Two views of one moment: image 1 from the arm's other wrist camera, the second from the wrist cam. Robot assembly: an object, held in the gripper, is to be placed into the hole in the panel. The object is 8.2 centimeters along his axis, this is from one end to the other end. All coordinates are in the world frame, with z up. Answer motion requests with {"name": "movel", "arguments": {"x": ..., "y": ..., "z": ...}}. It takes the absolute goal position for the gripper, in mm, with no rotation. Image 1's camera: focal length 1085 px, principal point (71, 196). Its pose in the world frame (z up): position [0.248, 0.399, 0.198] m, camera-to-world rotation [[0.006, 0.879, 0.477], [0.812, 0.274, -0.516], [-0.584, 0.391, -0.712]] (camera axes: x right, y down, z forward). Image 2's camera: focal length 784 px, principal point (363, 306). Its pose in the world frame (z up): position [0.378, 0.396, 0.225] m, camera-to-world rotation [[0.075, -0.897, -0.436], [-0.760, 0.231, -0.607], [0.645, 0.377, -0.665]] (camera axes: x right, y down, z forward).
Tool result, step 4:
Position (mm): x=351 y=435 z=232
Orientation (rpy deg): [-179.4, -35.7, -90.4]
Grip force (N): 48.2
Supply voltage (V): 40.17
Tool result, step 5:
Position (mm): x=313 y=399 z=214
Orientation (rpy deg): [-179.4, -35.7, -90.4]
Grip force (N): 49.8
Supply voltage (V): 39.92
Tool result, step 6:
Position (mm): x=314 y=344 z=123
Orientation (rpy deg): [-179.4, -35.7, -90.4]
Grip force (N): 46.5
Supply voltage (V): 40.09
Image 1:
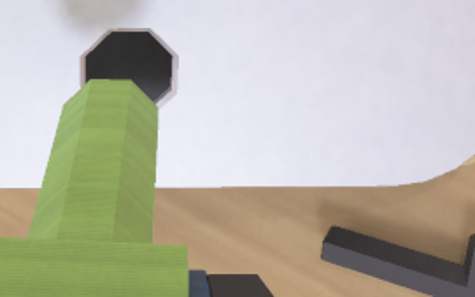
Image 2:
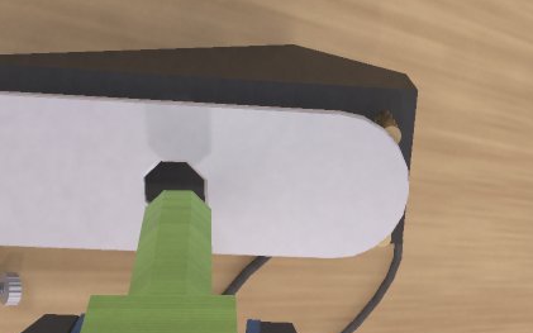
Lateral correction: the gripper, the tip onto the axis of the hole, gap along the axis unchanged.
{"name": "movel", "arguments": {"x": 314, "y": 347, "z": 121}}
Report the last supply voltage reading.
40.09 V
